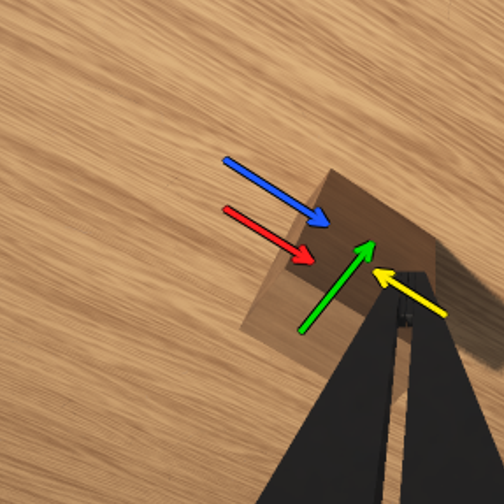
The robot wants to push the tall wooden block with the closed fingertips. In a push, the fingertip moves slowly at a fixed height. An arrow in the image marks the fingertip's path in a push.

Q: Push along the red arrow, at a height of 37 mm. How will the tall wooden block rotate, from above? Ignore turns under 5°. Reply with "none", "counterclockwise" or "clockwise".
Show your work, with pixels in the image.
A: The push goes from (226, 209) to (310, 261).
In the image, it goes mostly right.
The center of mass is at (355, 275). Projected to the push's height, it's at (357, 264).
The push's line passes below the center of mass.
Pushing right, below the center of mass, turns it counterclockwise.
Answer: counterclockwise
